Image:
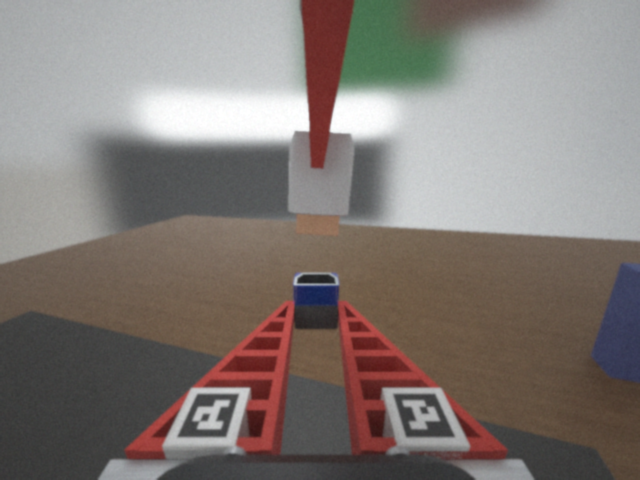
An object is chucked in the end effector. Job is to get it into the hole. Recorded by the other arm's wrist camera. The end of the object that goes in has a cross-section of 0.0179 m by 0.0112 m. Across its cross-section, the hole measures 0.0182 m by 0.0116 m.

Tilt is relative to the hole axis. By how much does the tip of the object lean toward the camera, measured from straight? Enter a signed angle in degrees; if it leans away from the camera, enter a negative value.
-5°
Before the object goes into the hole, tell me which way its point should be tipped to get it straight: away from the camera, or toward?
Toward
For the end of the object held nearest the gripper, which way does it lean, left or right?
right
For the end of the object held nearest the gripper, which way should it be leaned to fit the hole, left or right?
left
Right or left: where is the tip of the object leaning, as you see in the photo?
left
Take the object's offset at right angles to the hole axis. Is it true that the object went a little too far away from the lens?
No
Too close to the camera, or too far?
Too close.
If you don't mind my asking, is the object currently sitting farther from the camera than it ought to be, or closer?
closer
